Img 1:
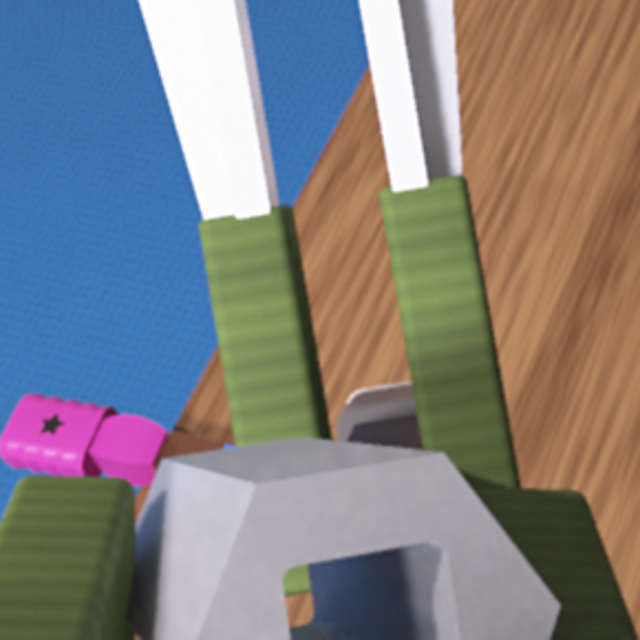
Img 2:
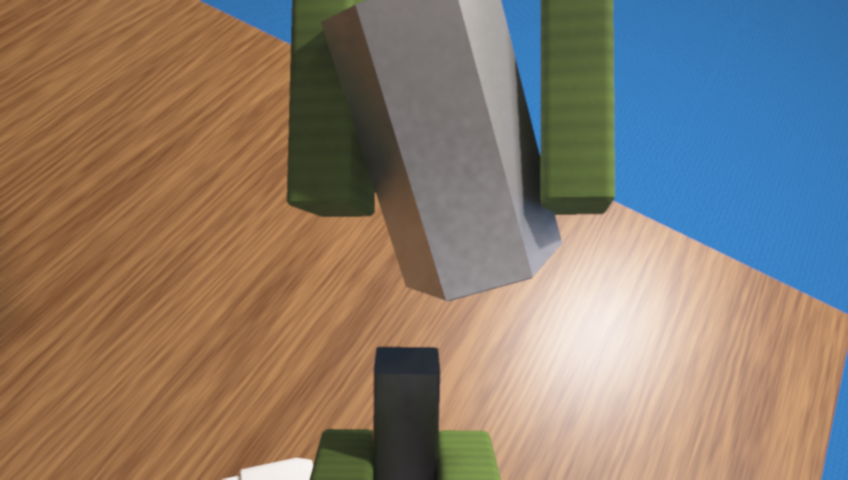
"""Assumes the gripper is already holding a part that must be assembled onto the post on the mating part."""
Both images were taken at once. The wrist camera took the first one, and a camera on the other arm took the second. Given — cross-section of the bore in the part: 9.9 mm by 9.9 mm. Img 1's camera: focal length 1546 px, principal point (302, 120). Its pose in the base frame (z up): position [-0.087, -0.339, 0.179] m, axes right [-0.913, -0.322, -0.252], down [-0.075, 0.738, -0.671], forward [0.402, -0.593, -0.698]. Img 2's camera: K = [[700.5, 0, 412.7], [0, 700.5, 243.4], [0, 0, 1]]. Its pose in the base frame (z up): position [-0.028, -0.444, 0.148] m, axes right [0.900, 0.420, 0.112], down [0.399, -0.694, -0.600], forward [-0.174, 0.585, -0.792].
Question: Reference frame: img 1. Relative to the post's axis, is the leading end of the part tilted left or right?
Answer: left
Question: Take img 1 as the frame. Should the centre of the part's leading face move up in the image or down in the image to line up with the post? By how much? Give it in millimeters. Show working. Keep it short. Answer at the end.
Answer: Leading end at (247, 570), post at (382, 532)
Gap along the axis ≈ 14.6 mm
Pushed straight on, it lands at (264, 542)
Its miss has a component of 11.5 px down in the image
Scale that way ≈ 11.42 px/mm
Offset = 11.5 / 11.42 = 1.0 mm
Answer: 1.0 mm up
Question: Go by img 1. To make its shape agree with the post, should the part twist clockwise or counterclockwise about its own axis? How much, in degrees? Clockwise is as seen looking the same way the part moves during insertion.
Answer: 1° counterclockwise
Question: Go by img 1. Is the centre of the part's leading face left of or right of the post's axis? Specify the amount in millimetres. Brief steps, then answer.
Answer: Leading end at (247, 570), post at (382, 532)
Gap along the axis ≈ 14.6 mm
Pushed straight on, it lands at (264, 542)
Its miss has a component of 117.9 px left
Scale that way ≈ 11.17 px/mm
Offset = 117.9 / 11.17 = 10.6 mm
Answer: 10.6 mm left
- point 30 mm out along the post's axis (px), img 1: (374, 595)
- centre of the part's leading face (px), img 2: (483, 267)
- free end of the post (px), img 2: (407, 359)
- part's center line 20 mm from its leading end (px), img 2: (444, 129)
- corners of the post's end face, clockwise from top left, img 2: (376, 346), (438, 347), (440, 374), (372, 373)
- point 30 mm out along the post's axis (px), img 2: (409, 155)
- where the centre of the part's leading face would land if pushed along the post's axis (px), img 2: (479, 363)
